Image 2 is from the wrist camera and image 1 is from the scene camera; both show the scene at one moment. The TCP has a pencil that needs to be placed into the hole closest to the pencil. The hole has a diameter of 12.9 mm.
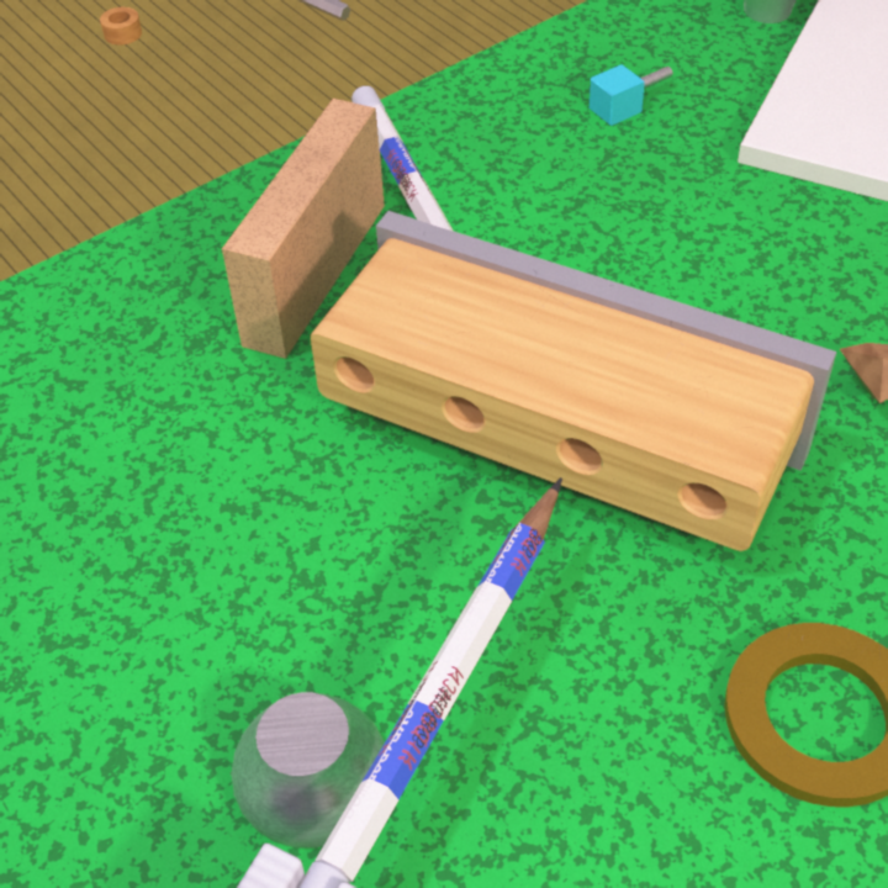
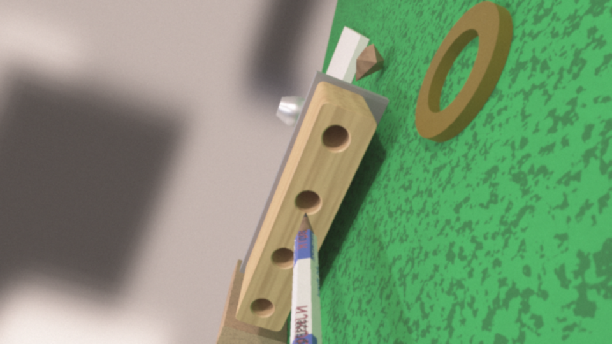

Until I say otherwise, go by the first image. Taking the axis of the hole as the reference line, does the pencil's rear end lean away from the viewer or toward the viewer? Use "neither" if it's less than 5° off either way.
neither
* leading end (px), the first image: (561, 478)
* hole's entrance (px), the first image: (579, 456)
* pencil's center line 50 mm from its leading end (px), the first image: (482, 614)
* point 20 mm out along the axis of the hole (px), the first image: (550, 506)
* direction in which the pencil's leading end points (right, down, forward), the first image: [0.46, -0.68, 0.57]
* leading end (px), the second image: (305, 213)
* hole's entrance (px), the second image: (308, 202)
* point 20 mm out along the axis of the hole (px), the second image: (308, 222)
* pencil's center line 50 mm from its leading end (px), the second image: (305, 279)
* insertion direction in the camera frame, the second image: [0.00, -0.40, 0.91]
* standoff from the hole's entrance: 1.0 cm
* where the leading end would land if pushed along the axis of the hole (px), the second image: (305, 203)
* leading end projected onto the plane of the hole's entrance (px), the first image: (576, 453)
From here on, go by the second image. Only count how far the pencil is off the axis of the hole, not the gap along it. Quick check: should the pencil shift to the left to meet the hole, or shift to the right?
It should shift to the right.
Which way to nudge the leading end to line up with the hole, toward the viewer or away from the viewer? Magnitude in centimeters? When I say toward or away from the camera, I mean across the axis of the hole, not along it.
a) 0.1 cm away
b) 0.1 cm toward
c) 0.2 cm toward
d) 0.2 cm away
b
